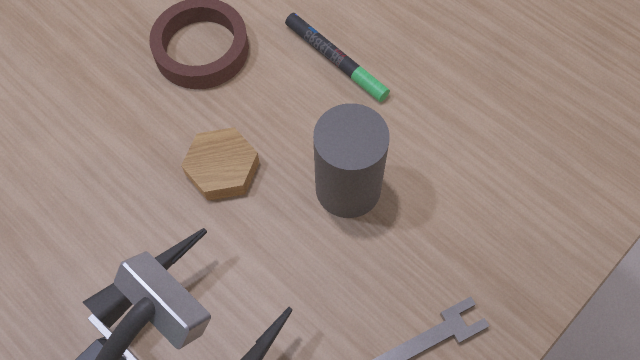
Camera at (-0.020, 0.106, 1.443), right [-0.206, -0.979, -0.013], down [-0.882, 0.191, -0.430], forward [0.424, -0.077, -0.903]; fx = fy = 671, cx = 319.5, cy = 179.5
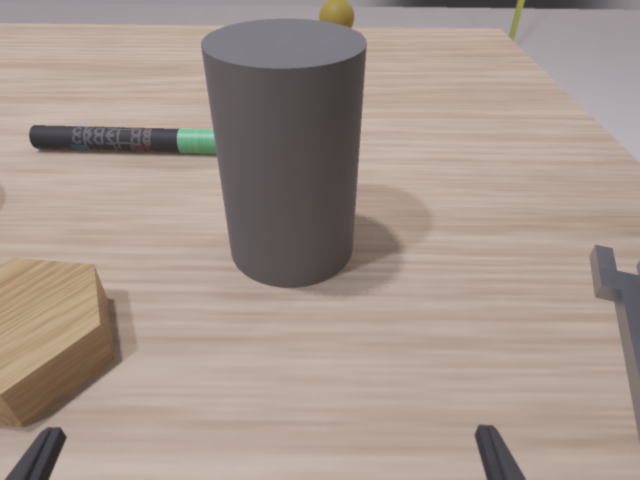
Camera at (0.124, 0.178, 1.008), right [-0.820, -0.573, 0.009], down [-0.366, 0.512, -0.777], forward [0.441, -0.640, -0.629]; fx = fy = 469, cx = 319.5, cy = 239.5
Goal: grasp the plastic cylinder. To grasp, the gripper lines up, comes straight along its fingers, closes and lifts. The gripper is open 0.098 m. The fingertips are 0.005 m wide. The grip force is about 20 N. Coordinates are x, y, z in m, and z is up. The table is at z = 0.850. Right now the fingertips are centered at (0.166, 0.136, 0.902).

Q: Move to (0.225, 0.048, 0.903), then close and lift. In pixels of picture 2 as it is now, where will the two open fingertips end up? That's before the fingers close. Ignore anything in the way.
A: (178, 186) and (415, 187)

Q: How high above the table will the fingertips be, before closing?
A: 0.053 m

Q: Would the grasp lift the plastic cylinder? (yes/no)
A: no

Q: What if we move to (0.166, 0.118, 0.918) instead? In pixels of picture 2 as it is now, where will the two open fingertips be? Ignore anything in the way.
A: (113, 337) and (516, 336)

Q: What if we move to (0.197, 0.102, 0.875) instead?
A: (131, 346) and (411, 345)

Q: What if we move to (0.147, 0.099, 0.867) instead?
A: (245, 431) and (553, 429)

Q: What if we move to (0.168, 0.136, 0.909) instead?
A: (49, 409) and (473, 407)
